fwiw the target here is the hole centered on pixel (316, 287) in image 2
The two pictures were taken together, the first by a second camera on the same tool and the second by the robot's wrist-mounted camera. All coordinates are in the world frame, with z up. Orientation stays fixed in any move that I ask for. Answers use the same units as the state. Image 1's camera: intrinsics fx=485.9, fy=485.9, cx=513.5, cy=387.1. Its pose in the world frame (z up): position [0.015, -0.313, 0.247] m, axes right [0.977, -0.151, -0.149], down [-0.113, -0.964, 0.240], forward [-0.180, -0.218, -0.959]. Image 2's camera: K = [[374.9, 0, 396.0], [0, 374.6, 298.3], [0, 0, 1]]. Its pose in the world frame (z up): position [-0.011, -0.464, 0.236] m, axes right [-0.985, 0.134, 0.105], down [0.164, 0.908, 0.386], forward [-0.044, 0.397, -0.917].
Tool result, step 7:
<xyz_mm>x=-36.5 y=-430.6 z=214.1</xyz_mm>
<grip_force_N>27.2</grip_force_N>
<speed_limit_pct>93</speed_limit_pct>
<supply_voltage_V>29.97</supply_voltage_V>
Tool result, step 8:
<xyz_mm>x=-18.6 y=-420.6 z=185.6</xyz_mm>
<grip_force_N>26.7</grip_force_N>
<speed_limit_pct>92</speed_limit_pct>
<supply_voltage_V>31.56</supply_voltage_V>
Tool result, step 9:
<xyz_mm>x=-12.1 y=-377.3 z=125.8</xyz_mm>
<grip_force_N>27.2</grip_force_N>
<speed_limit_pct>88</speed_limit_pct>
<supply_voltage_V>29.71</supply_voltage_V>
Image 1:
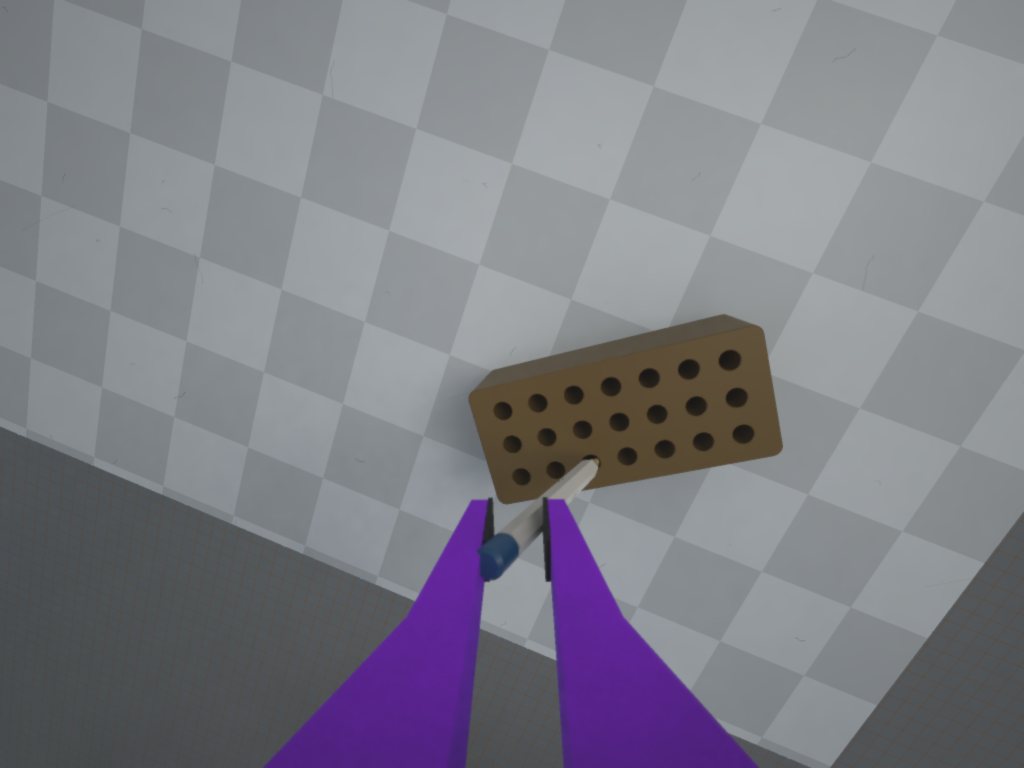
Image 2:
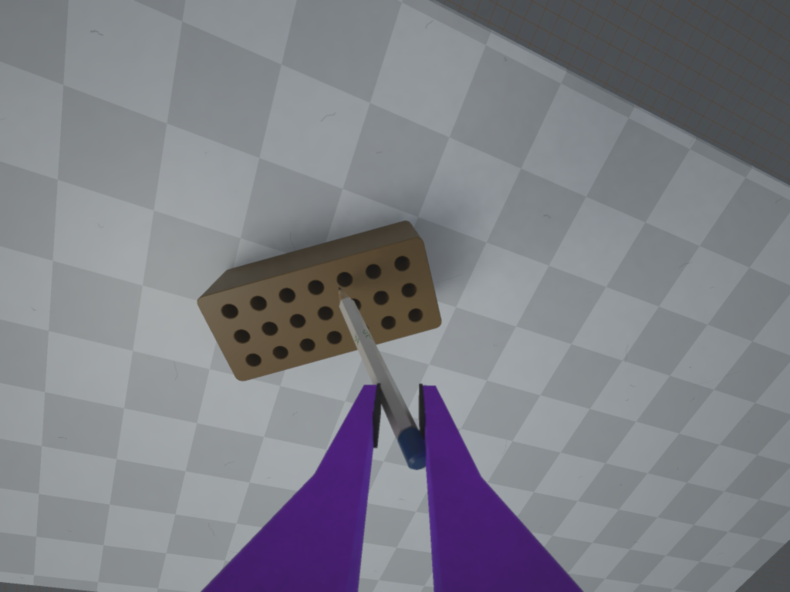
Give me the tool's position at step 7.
x=-36.5 y=-430.6 z=214.1
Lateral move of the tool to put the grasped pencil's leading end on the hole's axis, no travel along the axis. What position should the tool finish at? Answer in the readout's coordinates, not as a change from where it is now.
x=0.2 y=-378.5 z=125.8
